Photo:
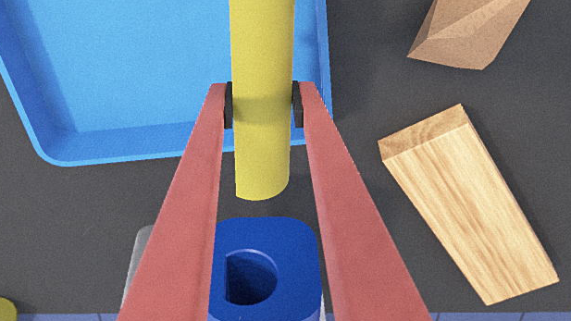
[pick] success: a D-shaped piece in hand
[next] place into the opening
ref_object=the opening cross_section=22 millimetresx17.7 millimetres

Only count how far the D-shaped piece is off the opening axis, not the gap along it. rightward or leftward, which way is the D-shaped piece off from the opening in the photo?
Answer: rightward
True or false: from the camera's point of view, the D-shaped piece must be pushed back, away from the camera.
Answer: False
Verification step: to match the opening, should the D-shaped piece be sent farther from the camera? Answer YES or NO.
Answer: NO
